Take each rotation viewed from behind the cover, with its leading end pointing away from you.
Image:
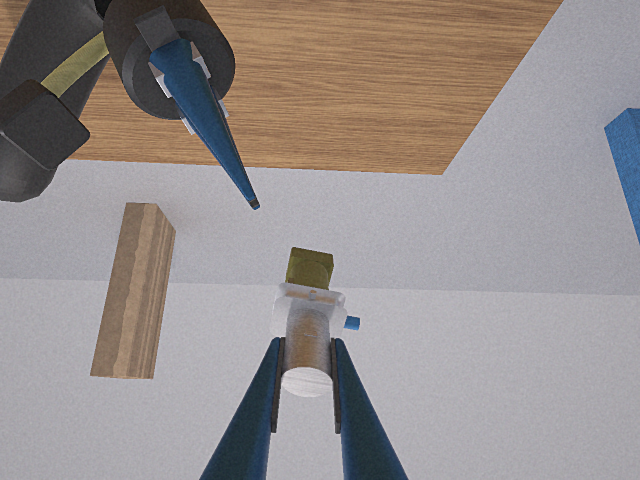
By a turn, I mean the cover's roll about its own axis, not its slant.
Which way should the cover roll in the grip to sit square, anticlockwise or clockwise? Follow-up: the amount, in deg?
11 deg anticlockwise

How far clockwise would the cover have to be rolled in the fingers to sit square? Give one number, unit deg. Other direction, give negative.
-11

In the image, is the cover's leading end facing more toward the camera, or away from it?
Away
